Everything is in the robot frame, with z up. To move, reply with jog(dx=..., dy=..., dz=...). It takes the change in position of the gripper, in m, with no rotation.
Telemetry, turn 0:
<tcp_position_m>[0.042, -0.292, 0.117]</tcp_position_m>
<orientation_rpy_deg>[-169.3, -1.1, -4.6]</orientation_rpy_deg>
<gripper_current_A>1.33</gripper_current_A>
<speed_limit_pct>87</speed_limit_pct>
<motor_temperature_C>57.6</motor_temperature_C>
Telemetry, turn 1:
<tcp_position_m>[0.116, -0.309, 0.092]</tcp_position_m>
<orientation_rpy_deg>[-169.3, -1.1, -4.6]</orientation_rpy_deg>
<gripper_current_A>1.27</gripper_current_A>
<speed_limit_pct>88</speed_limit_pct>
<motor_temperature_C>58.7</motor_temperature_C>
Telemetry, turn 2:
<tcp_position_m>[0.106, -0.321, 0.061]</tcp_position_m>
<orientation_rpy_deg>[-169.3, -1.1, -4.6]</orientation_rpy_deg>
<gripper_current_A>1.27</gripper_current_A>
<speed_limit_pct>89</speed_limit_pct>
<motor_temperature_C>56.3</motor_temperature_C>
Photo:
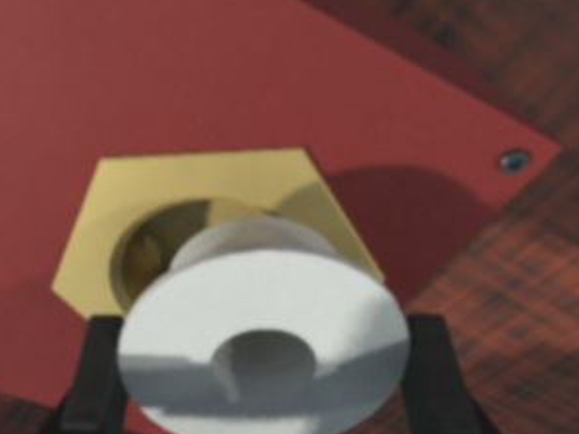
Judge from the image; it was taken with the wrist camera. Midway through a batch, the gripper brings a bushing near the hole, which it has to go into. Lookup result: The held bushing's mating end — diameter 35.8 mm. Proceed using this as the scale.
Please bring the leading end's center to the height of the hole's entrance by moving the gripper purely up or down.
jog(dx=0.000, dy=0.000, dz=-0.001)
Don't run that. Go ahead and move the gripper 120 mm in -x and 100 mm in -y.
jog(dx=-0.120, dy=-0.100, dz=0.000)
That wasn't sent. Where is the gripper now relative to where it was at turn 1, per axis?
[-0.010, -0.012, -0.031]
